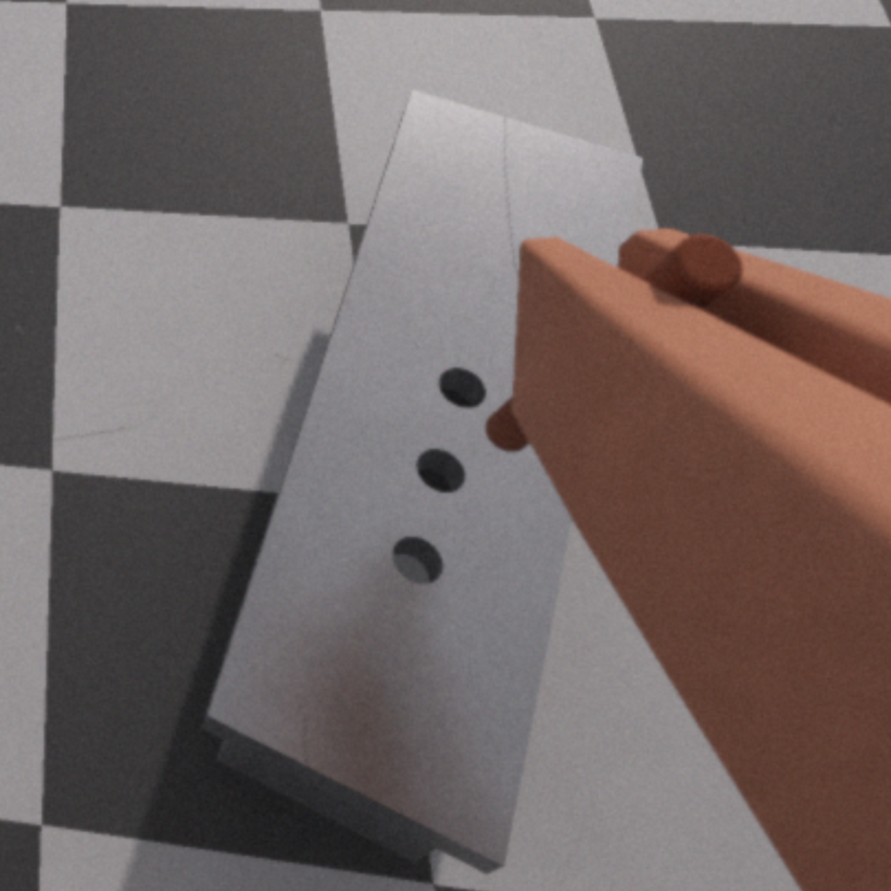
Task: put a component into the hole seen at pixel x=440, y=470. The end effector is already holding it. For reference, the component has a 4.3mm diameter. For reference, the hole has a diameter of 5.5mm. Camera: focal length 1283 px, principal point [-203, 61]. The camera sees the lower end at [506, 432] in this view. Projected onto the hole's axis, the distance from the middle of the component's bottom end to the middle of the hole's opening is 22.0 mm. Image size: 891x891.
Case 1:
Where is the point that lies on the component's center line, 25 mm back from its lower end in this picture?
[586, 365]

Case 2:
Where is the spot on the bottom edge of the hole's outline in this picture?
[447, 492]

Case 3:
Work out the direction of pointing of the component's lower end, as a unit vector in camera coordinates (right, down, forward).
[0.18, 0.49, 0.85]

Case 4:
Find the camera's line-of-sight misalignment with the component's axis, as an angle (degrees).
22

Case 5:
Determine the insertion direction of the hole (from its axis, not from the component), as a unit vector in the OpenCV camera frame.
[0.13, 0.62, 0.77]

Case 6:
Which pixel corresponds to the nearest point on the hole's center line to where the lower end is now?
[492, 394]

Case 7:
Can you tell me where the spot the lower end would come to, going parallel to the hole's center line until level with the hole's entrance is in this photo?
[452, 506]

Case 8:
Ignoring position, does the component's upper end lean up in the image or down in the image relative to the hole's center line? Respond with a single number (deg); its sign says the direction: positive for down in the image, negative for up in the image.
9

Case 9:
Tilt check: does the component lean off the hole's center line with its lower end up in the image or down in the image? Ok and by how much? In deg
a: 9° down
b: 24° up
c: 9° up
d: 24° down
c

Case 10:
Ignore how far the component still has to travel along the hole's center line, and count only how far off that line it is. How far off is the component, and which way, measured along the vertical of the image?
4 mm toward the bottom

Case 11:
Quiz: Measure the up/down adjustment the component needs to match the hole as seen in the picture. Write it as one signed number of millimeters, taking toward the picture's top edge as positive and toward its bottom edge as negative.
+4 mm

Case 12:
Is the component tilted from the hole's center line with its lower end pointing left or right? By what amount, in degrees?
3° right

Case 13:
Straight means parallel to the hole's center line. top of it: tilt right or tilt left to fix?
right
